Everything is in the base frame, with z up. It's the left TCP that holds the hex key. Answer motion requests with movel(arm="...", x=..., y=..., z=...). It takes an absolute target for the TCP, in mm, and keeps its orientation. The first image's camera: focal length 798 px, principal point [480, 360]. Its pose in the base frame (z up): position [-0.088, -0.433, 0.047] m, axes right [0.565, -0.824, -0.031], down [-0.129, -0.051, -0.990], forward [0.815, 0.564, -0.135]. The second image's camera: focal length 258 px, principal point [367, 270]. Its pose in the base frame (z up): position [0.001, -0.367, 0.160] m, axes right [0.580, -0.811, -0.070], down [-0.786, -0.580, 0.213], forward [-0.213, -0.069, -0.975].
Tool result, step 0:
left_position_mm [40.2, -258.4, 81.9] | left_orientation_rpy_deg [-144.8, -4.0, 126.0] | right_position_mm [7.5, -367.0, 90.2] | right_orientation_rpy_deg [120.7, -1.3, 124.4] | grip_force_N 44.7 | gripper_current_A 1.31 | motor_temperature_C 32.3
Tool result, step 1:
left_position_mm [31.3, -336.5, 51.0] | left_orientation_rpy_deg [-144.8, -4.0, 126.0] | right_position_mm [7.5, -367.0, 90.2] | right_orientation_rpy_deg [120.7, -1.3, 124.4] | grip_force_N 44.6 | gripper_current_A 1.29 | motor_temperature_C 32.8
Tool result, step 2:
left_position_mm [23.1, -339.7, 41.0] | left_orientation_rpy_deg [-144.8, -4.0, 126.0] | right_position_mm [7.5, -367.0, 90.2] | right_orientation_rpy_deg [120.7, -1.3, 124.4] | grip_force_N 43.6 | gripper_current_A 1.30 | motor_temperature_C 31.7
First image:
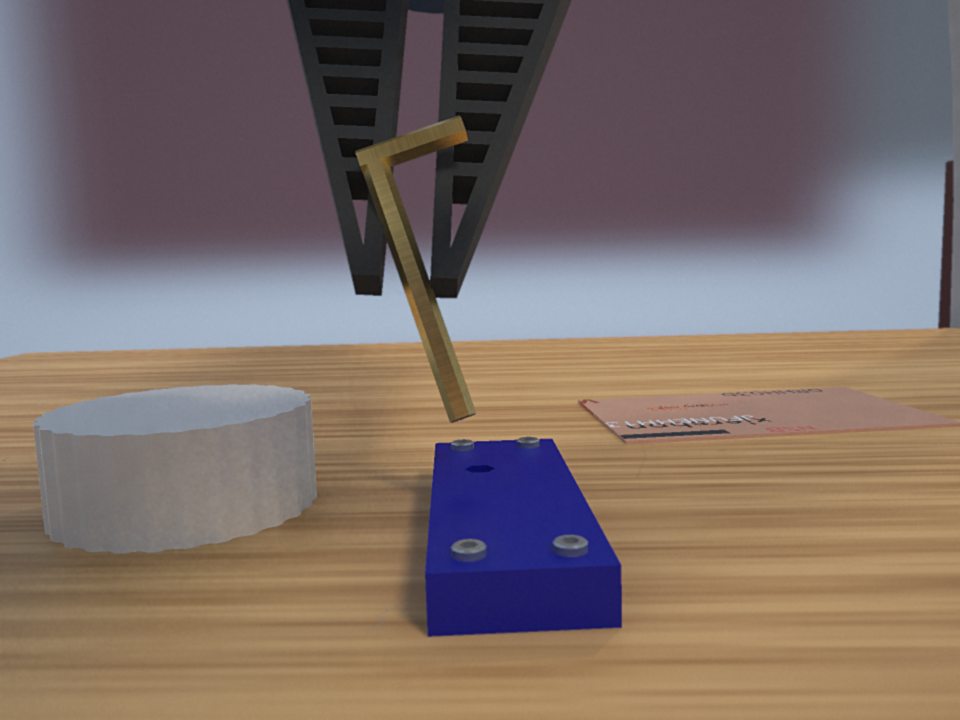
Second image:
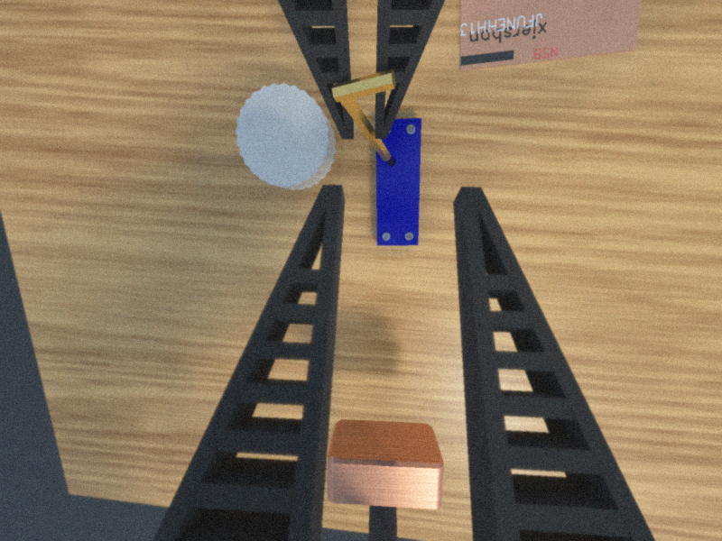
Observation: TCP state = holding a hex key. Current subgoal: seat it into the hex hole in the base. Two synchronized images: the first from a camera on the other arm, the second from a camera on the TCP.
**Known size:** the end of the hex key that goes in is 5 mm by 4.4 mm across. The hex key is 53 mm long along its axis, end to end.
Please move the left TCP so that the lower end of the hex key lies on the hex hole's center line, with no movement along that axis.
movel(arm="left", x=24.2, y=-342.1, z=41.0)
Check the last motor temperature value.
31.7 C
